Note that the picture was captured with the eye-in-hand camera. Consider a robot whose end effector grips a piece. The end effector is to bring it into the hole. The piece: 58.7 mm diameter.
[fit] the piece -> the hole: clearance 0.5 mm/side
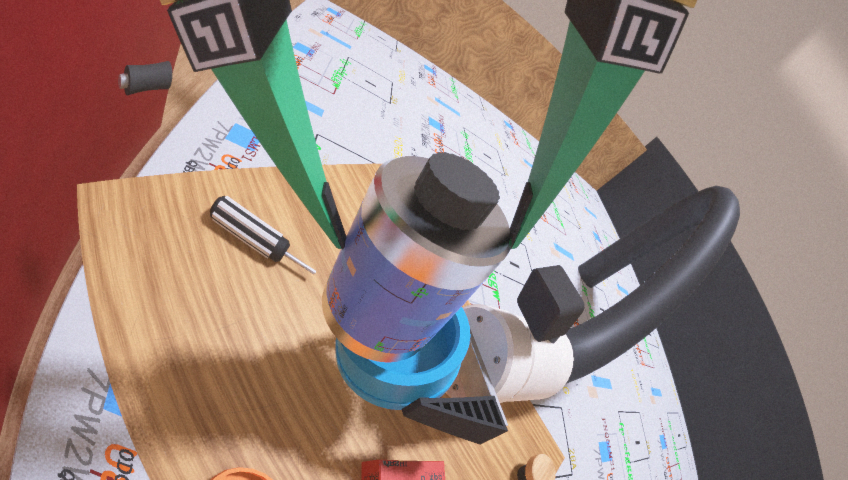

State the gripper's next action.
Swing the piece's rear end 15.7° left, pivoting on its leading end. Move the piece 16.0 mm right and 7.6 mm farther from the camera. Then slide it straight in.
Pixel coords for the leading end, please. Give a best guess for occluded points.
[376, 311]
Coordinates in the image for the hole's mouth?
[404, 324]
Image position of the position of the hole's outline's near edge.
[397, 370]
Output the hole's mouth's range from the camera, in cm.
20.6 cm
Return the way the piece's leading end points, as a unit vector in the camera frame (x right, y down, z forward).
[-0.44, 0.66, 0.61]
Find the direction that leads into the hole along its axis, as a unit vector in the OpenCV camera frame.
[-0.17, 0.72, 0.67]
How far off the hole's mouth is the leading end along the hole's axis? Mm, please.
17.2 mm
